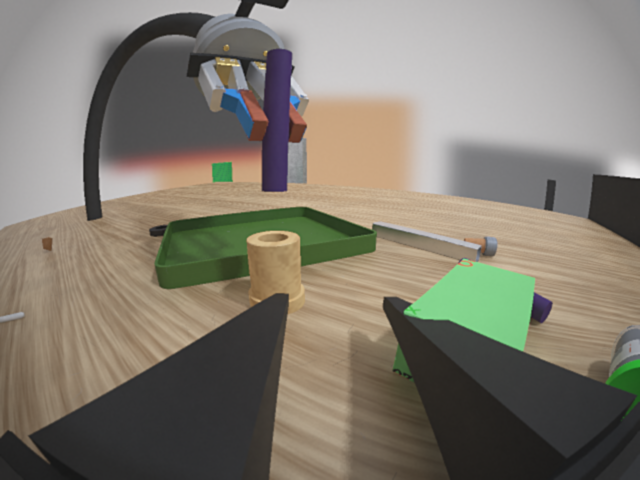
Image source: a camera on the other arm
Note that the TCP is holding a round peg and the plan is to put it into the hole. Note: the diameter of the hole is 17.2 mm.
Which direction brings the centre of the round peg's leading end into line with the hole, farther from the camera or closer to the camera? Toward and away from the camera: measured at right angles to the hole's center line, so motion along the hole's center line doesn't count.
Closer
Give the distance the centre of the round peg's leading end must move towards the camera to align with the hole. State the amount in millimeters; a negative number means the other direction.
6
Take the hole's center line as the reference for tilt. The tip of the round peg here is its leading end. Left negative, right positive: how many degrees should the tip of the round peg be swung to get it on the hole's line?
2°
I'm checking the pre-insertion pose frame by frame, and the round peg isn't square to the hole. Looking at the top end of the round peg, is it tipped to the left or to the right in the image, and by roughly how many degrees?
To the right, about 2°
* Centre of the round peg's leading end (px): x=274, y=190
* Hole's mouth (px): x=273, y=237
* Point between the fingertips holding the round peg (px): x=278, y=132
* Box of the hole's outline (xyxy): [257, 233, 288, 242]
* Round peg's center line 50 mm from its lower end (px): x=276, y=102
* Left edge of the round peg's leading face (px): x=261, y=190
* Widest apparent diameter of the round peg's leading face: 26 px
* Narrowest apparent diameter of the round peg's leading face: 2 px
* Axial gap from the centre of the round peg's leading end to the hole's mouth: 25 mm
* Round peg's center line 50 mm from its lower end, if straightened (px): x=273, y=102
